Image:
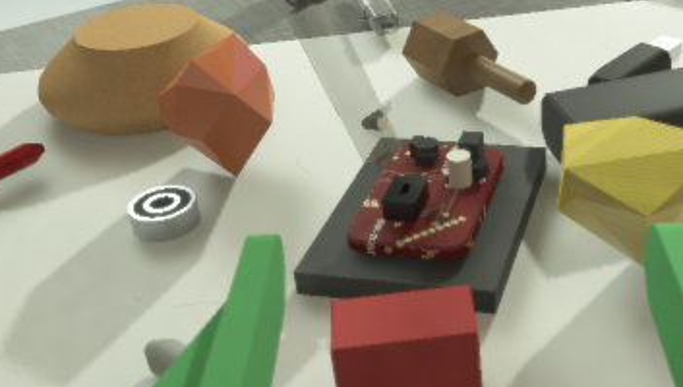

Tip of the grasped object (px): x=389, y=168
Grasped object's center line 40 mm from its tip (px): x=319, y=30
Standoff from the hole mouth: 1.1 mm
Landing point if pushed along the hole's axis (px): x=389, y=171
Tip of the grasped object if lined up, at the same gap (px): x=404, y=185
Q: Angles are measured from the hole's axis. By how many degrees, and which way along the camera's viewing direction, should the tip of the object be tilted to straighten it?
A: 7° away from the camera
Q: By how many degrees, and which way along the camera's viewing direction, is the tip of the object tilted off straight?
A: 7° toward the camera
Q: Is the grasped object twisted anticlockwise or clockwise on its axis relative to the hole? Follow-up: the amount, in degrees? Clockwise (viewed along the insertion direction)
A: Can't tell exactly from this view: somewhere between 36° clockwise and 6° anticlockwise. I'd look again from closer, or from another side.
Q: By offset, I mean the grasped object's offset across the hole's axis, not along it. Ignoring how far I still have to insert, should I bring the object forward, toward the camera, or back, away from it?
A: I should bring it forward.
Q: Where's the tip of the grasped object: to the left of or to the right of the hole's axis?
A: Left
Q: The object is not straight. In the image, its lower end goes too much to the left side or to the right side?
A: right
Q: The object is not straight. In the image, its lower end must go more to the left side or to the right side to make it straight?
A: left
